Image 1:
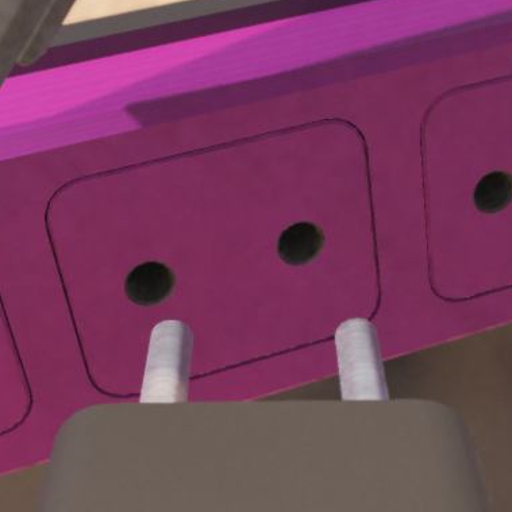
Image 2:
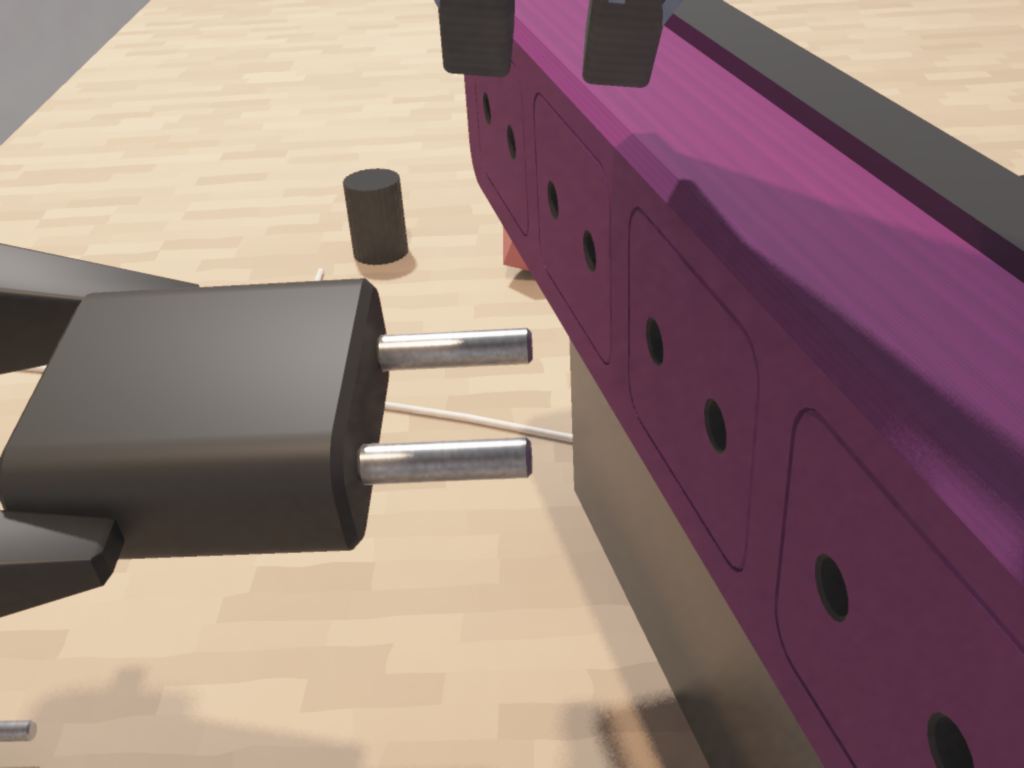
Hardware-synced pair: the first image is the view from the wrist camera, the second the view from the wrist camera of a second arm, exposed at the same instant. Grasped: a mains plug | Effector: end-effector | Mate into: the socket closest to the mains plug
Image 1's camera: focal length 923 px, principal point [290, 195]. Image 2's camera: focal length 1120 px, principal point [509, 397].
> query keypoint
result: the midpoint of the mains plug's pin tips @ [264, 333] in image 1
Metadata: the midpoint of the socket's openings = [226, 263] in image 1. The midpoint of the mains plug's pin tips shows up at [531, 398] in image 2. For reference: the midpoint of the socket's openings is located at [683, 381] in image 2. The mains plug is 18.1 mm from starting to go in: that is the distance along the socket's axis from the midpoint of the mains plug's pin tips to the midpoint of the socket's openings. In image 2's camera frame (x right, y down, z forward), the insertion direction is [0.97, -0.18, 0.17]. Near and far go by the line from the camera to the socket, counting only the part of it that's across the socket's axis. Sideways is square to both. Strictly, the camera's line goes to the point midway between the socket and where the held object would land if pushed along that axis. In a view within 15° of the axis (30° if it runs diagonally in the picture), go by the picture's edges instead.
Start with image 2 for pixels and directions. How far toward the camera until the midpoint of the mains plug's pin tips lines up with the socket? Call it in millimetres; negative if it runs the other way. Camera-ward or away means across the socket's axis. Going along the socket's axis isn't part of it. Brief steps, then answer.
Image 2: tip at [531, 398], socket at [683, 381]
Image 1: tip at [264, 333], socket at [226, 263]
Let g be the gap along the axis, d the offset away from image 2's camera, and s the offset downward in image 2
s ≈ -1.3 mm
In image 2 it looks 16.9 mm out along the axis: 0.95 g + 0.32 d = 16.9
In image 1 it looks 0.3 mm across the axis (right is positive): -0.93 d + 0.36 s = 0.3
Solving: g = 18.1 mm, d = -0.8 mm
Answer: -0.8

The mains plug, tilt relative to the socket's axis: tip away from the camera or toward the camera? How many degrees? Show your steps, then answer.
If it were straight, the mains plug would be seen about 79° from end-on
It's seen about 93° from end-on
Its back end leans 93 - 79 = 14° away from the camera, so its tip points toward the camera
Answer: toward, 14°

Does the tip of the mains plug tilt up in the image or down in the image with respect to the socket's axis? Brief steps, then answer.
Tip at [531, 398]
50 mm back along its center line: [99, 418]
If it were straight, that would be at [71, 484]
The difference has a component of 62.9 px up in the image
At about 9.07 px/mm, that's 62.9 / 9.07 = 6.9 mm
Its back end leans asin(6.9 / 50) = 8° that way, so its tip points down in the image
Answer: down

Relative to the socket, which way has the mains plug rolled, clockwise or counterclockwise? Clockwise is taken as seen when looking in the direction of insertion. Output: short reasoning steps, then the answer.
Across its tip, its midline runs from [530, 384] to [533, 412]
Matched to the socket, that would run from [530, 382] to [533, 413]
So it's rolled about 7° clockwise
Answer: clockwise
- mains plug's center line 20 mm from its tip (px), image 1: [265, 476]
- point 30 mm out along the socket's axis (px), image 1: [301, 415]
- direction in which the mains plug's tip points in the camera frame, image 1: [-0.03, -0.48, 0.88]
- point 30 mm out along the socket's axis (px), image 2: [429, 429]
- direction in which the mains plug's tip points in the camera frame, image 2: [1.00, -0.05, -0.06]
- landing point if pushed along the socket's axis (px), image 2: [683, 370]
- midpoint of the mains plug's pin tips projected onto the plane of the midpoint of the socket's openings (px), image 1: [224, 252]

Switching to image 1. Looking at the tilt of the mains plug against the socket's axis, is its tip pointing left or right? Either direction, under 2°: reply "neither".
right

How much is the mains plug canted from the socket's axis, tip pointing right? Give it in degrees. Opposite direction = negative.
+15
